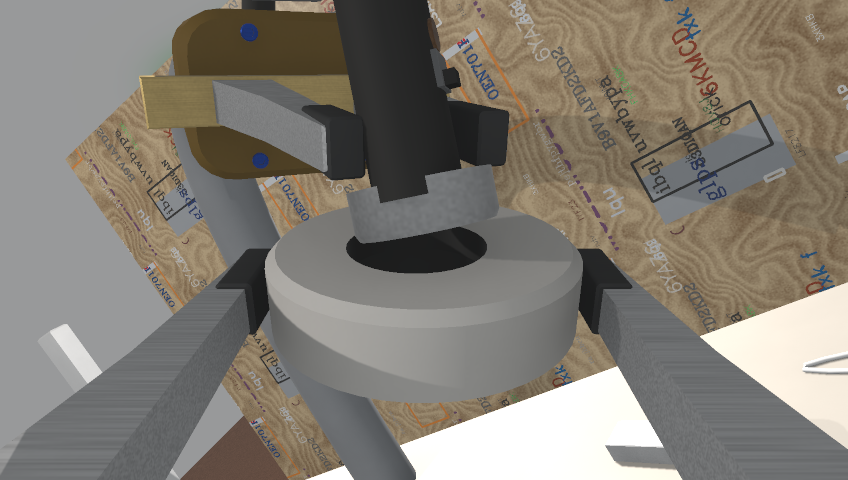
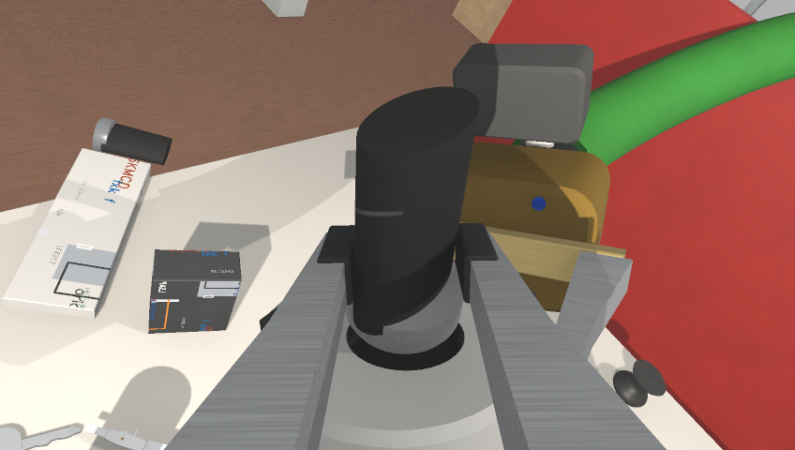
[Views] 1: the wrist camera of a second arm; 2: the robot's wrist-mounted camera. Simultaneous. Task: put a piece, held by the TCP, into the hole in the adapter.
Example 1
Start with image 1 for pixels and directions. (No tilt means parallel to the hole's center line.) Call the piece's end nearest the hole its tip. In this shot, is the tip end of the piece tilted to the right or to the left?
It's tilted to the right.
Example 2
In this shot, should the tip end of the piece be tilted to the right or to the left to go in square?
It should be tilted to the left.
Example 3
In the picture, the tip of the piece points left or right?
right
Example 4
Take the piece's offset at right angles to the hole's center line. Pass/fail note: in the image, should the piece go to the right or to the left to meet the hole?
To the left
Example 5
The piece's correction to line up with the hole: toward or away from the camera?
Away
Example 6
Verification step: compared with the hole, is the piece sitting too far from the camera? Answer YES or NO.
NO
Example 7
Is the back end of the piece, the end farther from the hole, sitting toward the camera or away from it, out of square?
Away from it
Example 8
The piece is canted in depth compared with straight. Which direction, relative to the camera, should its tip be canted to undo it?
Away from the camera
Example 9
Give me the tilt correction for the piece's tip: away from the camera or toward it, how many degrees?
Away from the camera, 16°
